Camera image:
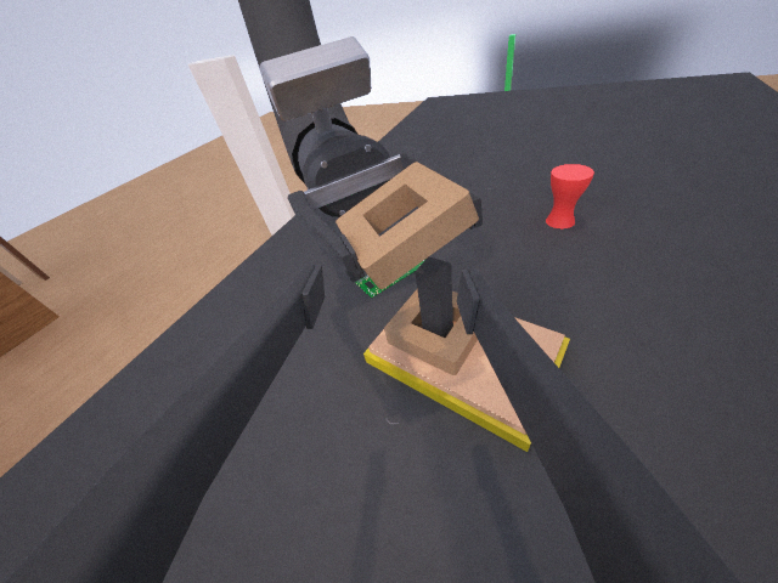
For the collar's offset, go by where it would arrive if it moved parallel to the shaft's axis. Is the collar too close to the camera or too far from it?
Too close
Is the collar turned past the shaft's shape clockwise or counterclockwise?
clockwise
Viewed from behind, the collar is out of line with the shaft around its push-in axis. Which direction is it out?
Clockwise
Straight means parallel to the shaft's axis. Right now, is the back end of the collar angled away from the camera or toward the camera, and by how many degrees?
Toward the camera, 3.9 degrees
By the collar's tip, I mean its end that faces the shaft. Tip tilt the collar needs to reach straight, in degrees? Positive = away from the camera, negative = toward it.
-3.9°
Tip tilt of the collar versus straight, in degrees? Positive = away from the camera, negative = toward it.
+3.9°
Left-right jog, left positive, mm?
-13 mm
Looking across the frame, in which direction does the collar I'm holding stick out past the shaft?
To the left.
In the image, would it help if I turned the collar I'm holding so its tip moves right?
No
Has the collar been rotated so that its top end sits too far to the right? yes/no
no
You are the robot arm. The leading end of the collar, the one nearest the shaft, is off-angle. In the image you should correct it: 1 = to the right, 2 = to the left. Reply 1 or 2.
2
